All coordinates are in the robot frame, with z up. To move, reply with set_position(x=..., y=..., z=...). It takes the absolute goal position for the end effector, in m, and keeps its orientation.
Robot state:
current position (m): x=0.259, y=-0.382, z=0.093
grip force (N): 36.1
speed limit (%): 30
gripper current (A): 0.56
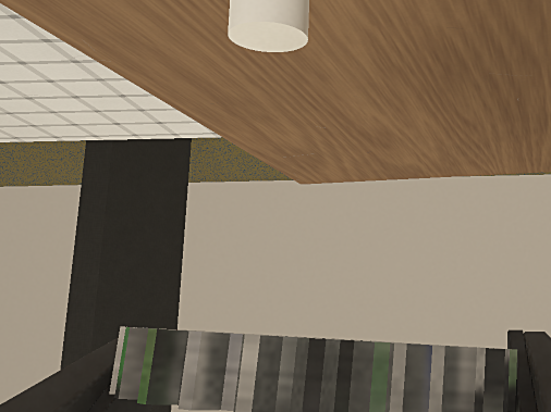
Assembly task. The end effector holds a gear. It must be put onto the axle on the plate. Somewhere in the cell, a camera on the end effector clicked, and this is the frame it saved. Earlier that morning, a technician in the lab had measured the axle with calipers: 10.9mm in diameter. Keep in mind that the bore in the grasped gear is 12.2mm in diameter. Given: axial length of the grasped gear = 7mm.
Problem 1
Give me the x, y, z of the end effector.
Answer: x=0.259, y=-0.382, z=0.093

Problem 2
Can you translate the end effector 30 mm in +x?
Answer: set_position(x=0.289, y=-0.382, z=0.093)

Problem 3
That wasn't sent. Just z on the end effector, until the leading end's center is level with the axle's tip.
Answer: set_position(x=0.259, y=-0.382, z=0.052)

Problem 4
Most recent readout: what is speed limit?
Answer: 30%
